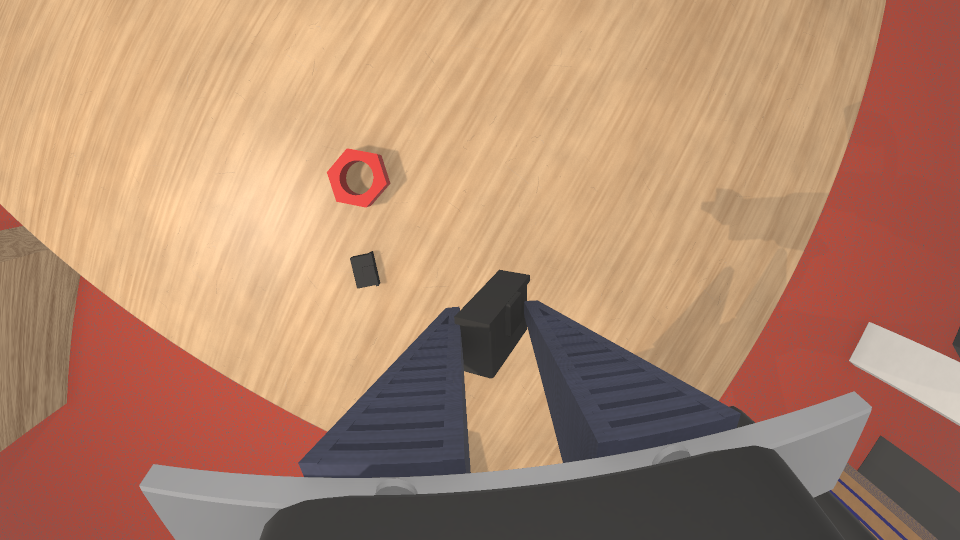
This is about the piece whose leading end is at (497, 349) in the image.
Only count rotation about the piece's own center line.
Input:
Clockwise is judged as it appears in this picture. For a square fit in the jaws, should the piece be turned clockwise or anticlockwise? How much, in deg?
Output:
30 degrees anticlockwise

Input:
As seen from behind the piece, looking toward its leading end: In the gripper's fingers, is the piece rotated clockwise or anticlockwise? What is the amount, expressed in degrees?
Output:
30 degrees clockwise
